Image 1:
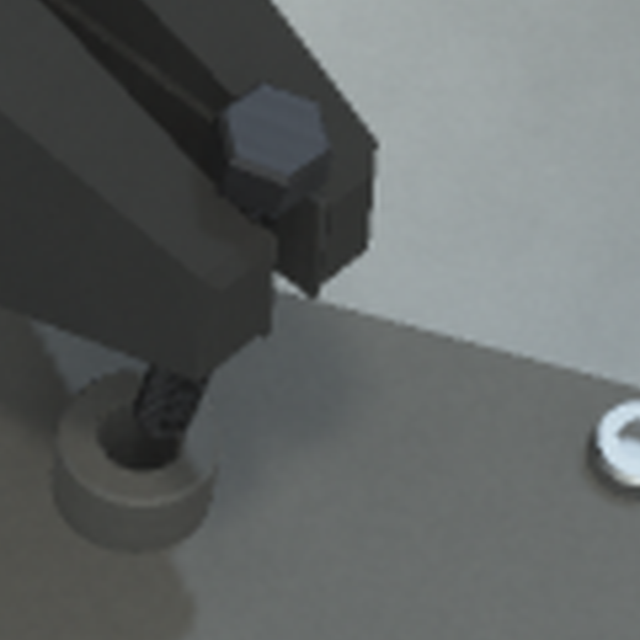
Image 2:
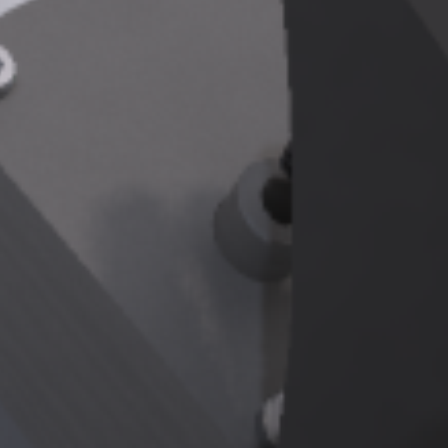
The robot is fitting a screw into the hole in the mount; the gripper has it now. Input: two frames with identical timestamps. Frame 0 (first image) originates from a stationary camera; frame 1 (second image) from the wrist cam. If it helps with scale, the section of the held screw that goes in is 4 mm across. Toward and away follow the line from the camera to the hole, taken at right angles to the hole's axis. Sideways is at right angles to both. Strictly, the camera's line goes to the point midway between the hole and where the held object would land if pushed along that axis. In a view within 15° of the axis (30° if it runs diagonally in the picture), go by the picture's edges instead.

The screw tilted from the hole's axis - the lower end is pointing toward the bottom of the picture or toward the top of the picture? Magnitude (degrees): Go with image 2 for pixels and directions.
Can't tell exactly from this view: probably between 15° up and 16° down. A closer look or another angle would help.
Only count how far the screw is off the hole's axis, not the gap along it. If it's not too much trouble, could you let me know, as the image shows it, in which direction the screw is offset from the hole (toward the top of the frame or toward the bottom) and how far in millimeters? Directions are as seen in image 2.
Toward the top of the frame, 1.2 mm
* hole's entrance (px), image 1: (140, 434)
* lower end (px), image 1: (162, 413)
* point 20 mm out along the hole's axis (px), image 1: (171, 244)
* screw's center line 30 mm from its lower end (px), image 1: (271, 142)
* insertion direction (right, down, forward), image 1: [0.01, 0.44, 0.90]
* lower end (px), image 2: (296, 168)
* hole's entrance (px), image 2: (286, 201)
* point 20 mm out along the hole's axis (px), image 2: (391, 58)
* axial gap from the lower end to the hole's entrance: 3.4 mm
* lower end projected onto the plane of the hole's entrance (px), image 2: (279, 190)
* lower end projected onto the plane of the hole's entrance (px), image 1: (157, 444)
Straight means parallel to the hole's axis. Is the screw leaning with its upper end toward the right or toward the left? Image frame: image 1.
Its upper end is leaning toward the right.
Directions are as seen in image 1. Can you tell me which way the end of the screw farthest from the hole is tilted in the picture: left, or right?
Right
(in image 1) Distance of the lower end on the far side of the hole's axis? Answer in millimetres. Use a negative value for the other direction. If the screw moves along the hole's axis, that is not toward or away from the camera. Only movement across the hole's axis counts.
-0.6
